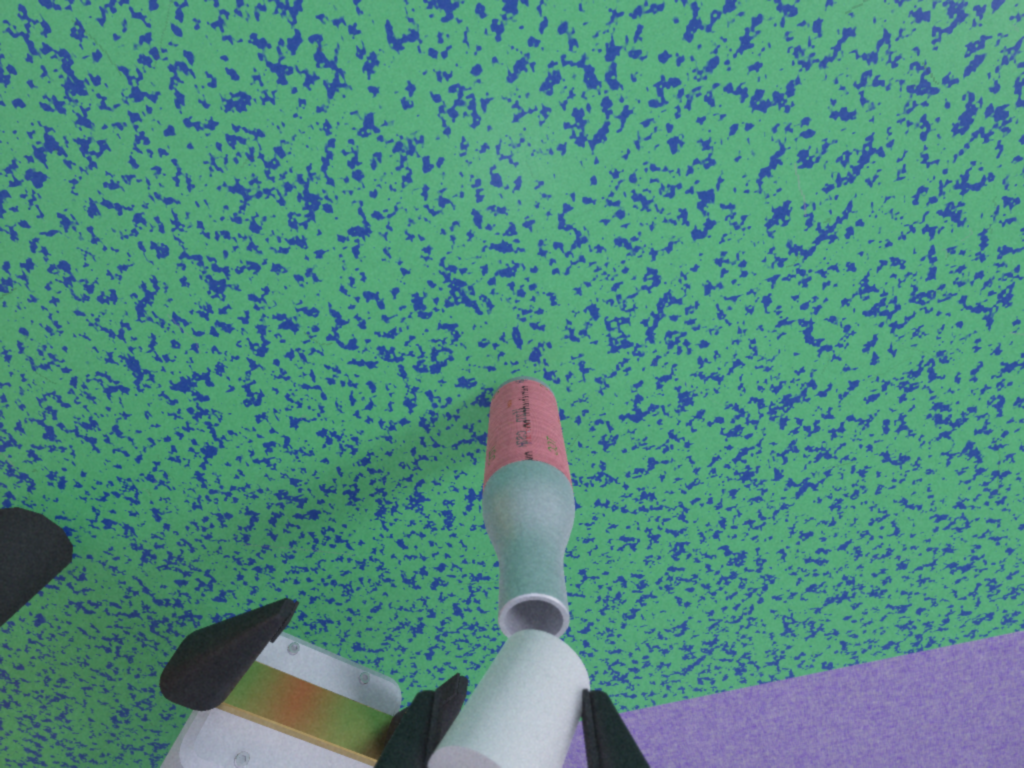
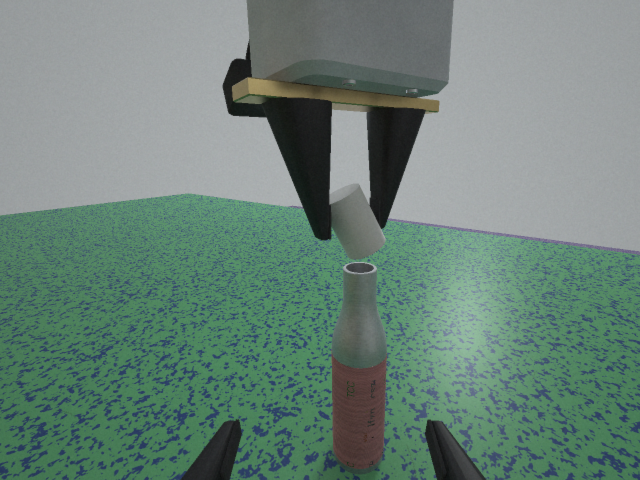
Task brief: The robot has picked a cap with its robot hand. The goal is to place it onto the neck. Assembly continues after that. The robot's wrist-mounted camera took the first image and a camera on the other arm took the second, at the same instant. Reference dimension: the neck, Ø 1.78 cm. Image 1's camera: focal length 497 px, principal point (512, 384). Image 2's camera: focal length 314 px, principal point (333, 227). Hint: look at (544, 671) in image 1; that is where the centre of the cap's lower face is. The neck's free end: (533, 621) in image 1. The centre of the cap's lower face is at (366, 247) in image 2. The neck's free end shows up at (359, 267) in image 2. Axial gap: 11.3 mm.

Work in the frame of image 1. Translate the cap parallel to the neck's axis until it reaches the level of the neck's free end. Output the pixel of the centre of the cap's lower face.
(541, 628)

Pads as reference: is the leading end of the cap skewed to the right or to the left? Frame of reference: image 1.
Right

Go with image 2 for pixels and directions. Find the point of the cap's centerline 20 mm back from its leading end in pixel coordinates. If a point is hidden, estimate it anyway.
(349, 214)

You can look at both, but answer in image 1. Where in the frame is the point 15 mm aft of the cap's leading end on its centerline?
(517, 724)

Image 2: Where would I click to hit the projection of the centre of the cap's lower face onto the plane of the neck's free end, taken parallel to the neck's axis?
(366, 268)

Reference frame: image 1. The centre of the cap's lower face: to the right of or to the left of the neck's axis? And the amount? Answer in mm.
1.9 mm right

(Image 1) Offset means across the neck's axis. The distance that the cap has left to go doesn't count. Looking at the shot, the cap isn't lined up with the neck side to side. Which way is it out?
Right

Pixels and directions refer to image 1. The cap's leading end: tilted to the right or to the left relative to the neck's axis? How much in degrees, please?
24° right

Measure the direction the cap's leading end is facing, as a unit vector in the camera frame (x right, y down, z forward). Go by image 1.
[0.42, -0.21, 0.88]

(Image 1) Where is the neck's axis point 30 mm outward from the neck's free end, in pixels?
(540, 753)

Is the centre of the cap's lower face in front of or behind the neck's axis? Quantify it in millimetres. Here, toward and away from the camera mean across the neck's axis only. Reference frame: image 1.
2.6 mm behind

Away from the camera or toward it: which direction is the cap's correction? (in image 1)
Toward the camera.

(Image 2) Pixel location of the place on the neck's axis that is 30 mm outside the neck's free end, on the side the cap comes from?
(360, 211)

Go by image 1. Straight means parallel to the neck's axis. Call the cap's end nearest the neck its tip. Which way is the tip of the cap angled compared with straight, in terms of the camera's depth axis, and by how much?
Away from the camera, 12°

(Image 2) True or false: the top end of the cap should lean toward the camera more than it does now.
False
